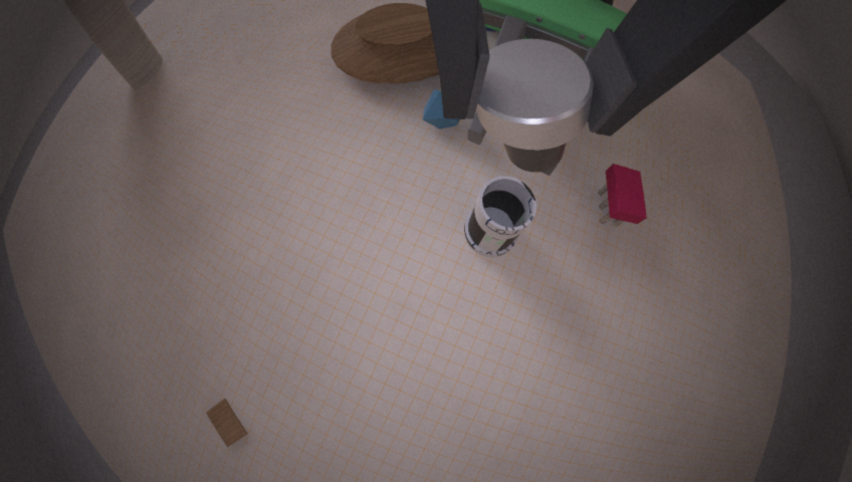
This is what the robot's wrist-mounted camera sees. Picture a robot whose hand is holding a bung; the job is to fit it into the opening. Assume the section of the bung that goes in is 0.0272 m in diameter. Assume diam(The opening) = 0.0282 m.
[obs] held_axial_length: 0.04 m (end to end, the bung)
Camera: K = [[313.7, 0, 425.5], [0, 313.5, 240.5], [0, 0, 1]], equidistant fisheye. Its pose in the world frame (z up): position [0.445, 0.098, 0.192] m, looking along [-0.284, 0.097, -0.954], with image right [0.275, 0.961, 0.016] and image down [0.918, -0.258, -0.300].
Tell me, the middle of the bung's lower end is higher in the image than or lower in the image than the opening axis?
higher
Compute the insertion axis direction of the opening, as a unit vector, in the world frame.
[0.00, 0.00, -1.00]
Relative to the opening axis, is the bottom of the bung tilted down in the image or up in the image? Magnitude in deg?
down, 0.7 deg
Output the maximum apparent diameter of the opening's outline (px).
53 px
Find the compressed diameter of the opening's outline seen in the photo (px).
46 px
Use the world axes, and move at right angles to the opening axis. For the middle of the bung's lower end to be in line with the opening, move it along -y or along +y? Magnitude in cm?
-y, 0.05 cm
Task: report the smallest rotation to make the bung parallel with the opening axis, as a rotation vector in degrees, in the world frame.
[-18, 6, 0]
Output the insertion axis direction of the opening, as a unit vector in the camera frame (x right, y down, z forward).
[-0.02, 0.30, 0.95]
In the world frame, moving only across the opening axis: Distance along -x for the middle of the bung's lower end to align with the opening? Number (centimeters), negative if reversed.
-0.33
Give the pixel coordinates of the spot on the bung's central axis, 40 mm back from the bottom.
(530, 74)
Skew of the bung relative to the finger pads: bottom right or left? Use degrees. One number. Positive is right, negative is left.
19.6
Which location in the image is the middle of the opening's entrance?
(508, 202)
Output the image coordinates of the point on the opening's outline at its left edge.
(482, 201)
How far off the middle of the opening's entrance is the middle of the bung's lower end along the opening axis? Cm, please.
4.68 cm
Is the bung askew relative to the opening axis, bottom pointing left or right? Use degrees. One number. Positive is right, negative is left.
19.4
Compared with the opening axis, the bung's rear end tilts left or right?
left
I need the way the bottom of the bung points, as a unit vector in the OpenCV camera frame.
[0.32, 0.30, 0.90]
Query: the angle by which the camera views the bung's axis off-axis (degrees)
34.1 deg
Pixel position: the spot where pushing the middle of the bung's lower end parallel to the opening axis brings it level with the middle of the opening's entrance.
(506, 196)
